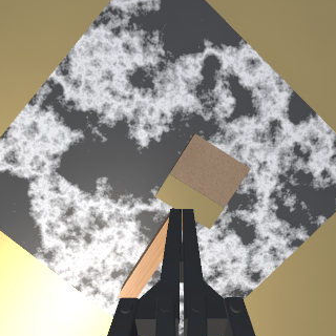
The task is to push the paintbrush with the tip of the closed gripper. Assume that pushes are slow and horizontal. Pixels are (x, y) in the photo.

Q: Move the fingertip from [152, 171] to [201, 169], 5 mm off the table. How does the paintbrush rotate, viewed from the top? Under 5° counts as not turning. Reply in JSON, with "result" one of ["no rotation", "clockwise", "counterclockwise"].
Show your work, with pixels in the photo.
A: In the photo, it goes mostly right.
The center of mass is at [184, 207].
The push's line passes above the center of mass.
Pushing right, above the center of mass, turns it clockwise.
Answer: {"result": "clockwise"}
